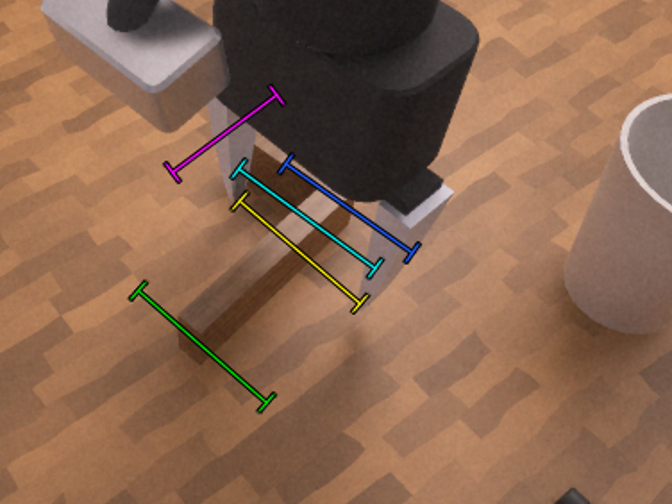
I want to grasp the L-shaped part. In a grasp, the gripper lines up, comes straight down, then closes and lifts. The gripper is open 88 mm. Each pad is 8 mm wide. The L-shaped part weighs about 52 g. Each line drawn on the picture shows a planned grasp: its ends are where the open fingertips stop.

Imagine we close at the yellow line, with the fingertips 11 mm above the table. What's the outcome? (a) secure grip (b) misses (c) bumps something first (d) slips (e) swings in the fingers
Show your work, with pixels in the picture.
Open fingertips: [239, 201] and [360, 303]
Way in: clear.
The fingers overlap it by 22 mm from their tips.
Width at the pads: 14 mm
Once gripped, the pads press on it head-on.
Weight: about 52 g
Center of mass: [274, 231], 13 mm horizontally from the middle of where it's gripped
The pads can hold that.
Answer: a
